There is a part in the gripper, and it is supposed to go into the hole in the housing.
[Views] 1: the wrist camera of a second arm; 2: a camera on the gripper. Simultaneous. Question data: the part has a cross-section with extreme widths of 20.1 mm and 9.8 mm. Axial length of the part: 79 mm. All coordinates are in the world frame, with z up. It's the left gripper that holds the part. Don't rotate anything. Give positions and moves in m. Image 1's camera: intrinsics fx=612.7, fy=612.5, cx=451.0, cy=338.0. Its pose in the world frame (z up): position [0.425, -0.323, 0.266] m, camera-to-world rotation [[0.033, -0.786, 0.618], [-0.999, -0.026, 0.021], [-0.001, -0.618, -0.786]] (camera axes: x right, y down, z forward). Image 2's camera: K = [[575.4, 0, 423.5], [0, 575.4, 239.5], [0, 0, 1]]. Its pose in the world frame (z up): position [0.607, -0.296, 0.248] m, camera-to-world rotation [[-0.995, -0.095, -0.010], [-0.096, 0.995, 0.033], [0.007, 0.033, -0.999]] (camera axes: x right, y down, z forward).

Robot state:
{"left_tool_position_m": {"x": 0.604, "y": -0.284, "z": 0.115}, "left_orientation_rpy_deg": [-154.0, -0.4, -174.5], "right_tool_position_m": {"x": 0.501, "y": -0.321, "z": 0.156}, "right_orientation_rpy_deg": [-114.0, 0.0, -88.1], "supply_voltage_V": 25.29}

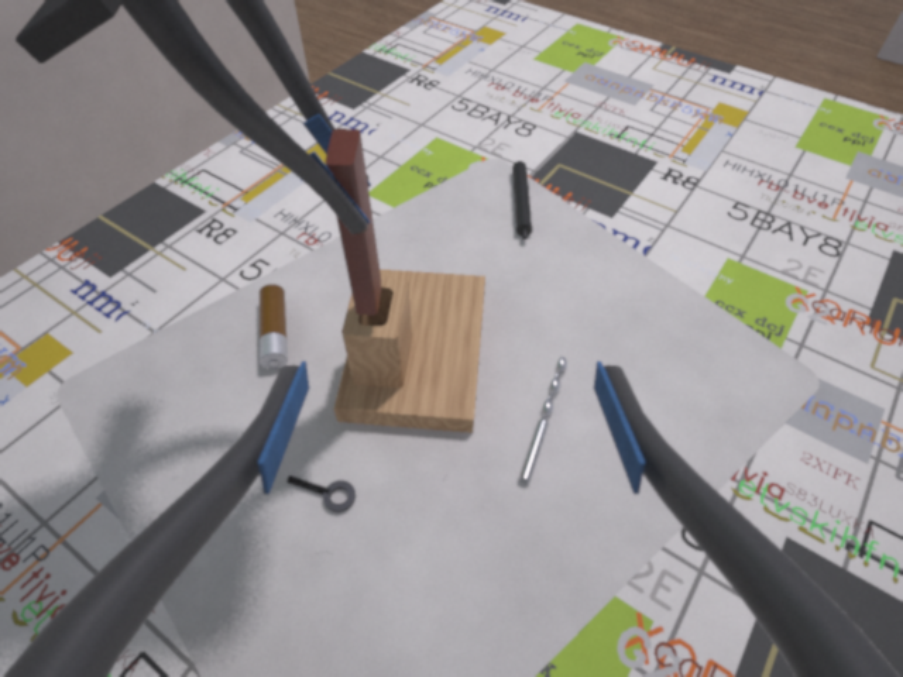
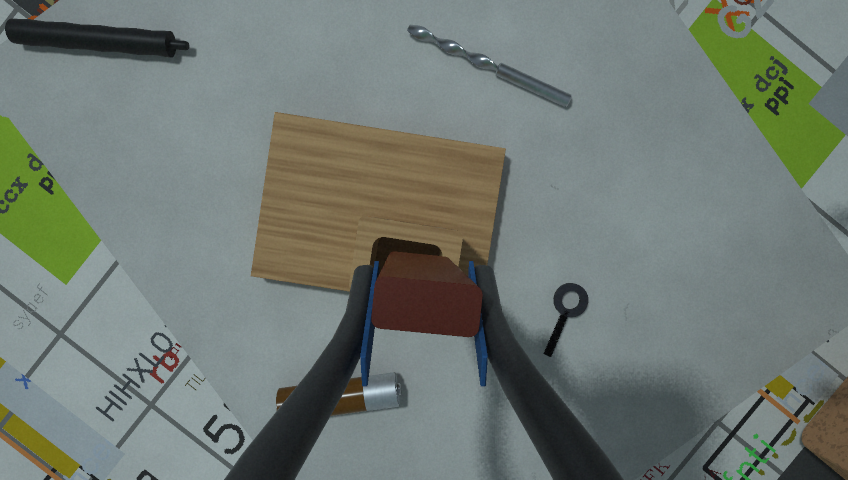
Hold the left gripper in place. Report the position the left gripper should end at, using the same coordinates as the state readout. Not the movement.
{"x": 0.604, "y": -0.284, "z": 0.115}
